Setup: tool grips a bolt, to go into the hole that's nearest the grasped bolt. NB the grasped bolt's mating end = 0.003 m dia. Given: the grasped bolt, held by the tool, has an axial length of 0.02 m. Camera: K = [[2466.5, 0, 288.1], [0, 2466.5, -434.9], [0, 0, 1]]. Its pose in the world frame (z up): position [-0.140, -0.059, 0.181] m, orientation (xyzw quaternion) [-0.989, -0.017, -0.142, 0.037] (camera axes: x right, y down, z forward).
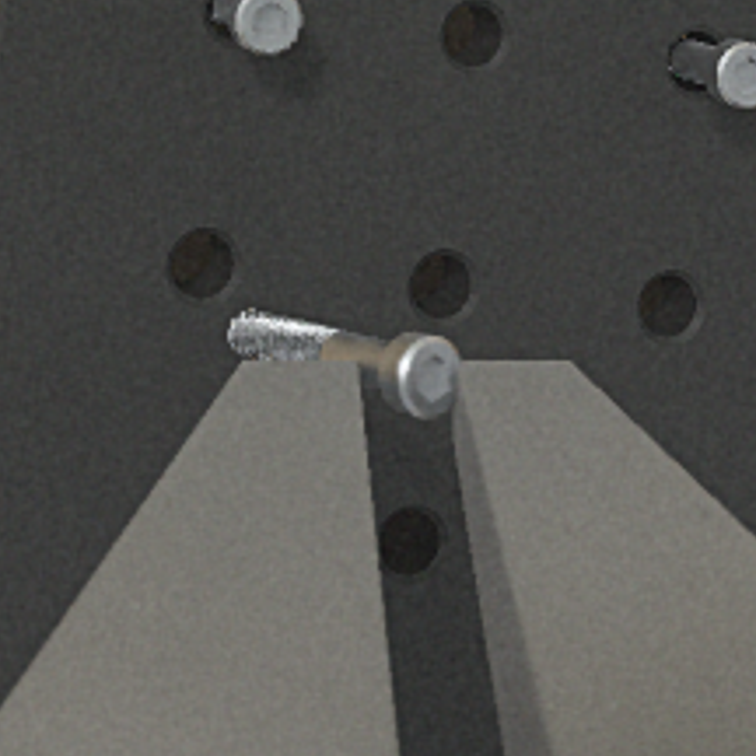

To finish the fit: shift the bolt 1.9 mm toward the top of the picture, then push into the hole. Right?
Not yet. Tilt the bolt's back end 16° left and 4° toward the bottom of the picture, pivoting on its tip. Then make that move, and slide it straight in.
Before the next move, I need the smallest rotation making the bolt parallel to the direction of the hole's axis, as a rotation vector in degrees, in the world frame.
[5, -16, 0]
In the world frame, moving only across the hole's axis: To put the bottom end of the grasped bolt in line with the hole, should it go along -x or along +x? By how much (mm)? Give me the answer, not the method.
0.0 mm
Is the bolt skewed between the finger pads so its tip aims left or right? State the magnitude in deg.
33° left
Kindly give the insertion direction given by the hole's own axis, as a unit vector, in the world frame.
[0.00, 0.00, -1.00]
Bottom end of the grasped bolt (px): (247, 332)
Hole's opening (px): (204, 267)
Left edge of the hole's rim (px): (173, 269)
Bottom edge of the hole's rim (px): (204, 300)
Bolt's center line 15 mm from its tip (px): (379, 365)
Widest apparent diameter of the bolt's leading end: 48 px
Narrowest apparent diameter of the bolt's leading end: 39 px
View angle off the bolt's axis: 33°
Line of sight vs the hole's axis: 19°
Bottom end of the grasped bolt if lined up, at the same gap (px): (247, 302)
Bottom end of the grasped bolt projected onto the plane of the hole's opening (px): (204, 295)
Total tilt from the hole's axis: 17°
